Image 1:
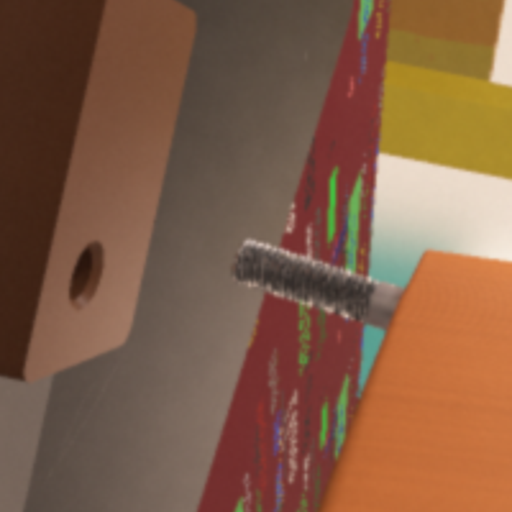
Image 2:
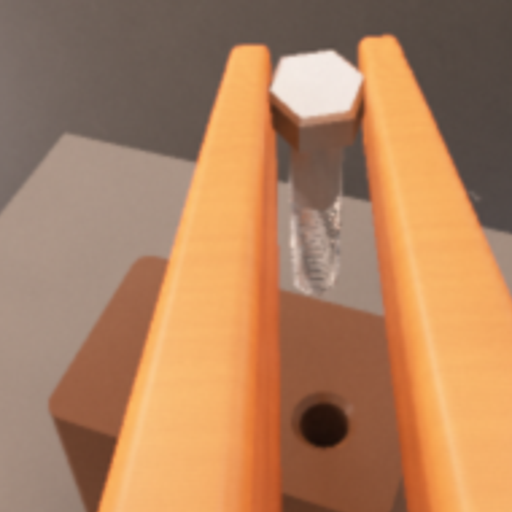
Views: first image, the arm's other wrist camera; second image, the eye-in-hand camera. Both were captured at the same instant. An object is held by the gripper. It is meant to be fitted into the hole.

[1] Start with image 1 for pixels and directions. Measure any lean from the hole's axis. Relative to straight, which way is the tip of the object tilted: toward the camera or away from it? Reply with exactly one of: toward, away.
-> away
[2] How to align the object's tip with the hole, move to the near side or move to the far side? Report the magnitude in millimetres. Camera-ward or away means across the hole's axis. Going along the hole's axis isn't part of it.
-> 9.5 mm to the near side
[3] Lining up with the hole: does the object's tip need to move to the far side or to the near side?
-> near side
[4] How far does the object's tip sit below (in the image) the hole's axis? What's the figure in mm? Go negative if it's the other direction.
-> -5.7
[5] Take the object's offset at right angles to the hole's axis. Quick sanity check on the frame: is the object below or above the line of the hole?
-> Above
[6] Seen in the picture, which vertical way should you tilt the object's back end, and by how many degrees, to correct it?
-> Up, 6°
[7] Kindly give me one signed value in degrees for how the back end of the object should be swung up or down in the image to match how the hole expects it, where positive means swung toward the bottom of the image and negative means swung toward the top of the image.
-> -6°
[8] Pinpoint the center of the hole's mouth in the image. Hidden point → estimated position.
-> (87, 275)
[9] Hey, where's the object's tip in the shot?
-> (241, 260)
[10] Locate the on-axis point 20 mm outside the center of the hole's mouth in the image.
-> (249, 309)
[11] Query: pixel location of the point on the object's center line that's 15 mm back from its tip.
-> (347, 294)
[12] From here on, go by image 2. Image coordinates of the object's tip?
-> (315, 275)
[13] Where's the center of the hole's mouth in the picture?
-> (324, 420)
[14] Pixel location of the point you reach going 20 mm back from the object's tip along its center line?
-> (316, 182)
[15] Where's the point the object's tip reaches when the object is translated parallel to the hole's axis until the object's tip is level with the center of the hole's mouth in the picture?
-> (318, 348)
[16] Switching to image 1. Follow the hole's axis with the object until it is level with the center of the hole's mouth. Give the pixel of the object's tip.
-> (128, 237)
